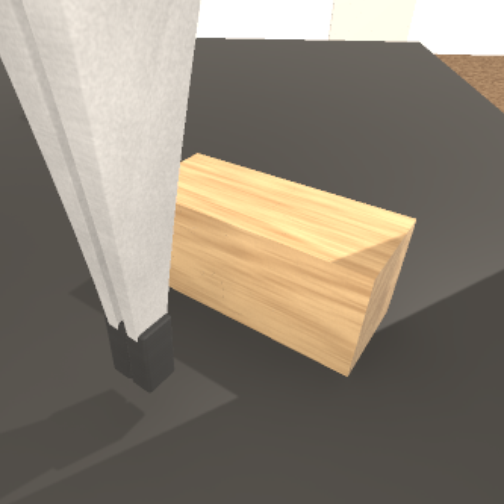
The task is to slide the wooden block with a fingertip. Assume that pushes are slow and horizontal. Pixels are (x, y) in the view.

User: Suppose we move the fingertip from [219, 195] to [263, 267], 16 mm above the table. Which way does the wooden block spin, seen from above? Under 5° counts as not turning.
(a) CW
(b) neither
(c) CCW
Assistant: c
